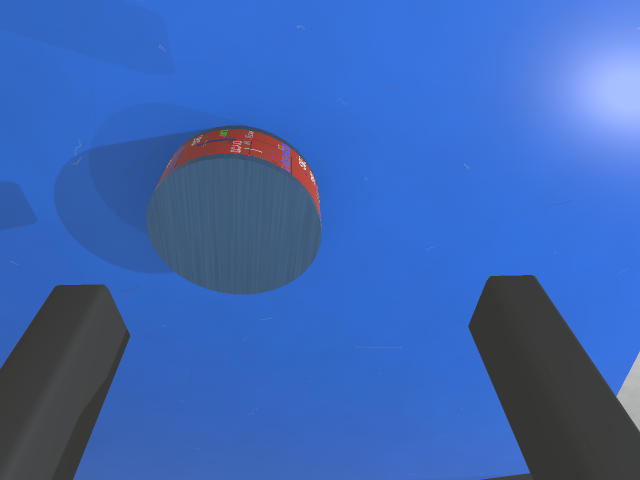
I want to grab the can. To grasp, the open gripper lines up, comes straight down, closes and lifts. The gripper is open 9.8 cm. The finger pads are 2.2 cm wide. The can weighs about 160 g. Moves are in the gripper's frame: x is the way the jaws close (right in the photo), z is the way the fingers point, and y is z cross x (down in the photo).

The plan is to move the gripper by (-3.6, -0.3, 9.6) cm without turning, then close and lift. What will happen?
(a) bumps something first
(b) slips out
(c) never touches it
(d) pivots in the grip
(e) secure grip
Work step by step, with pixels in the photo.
Open fingertips: (111, 145) and (327, 144)
Their height above the table: 2.0 cm
Way in: clear.
The fingers overlap it by 1.5 cm from their tips.
They meet a corner or a slope.
That's too steep for friction to hold.
Answer: b
